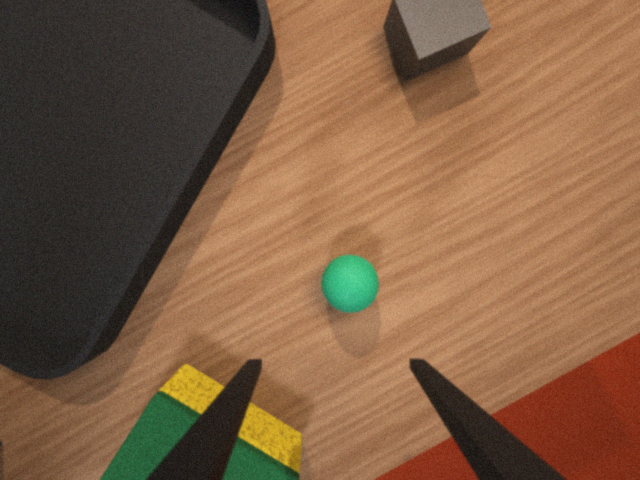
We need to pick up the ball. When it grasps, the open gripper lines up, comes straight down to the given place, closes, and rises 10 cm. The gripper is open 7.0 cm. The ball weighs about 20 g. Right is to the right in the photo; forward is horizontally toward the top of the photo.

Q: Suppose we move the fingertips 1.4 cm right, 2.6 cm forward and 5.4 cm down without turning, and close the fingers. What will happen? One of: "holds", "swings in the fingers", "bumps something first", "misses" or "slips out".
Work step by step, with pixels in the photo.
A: Open fingertips: (298, 282) and (400, 283)
Their height above the table: 2.3 cm
Way in: clear.
The fingers overlap it by 1.6 cm from their tips.
Width at the pads: 3.8 cm
Once gripped, the pads press on it about 10° from head-on.
Weight: about 20 g
Center of mass: (349, 283), 0.1 cm horizontally from the middle of where it's gripped
The pads can hold that.
Answer: holds
